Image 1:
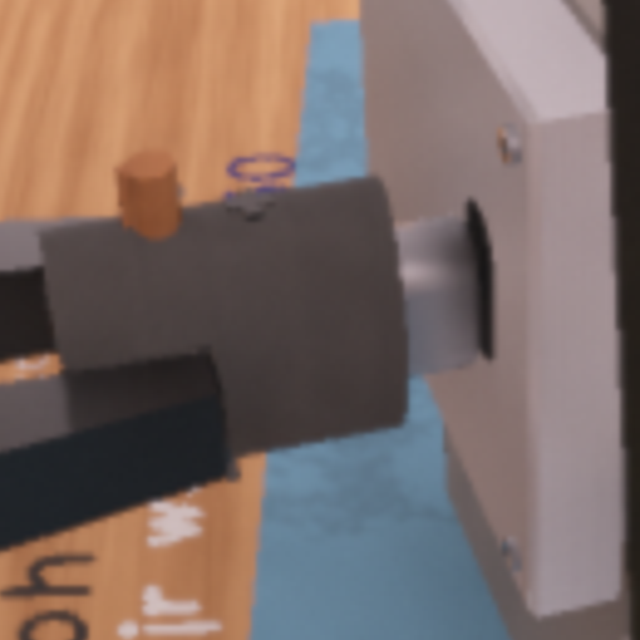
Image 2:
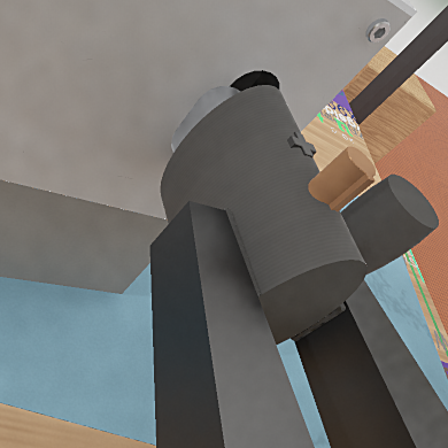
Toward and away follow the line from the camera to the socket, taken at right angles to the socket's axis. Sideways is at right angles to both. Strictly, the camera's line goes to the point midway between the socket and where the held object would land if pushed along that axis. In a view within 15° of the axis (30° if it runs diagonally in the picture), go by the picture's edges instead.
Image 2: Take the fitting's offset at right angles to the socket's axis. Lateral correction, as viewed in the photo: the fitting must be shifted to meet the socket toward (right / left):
Right
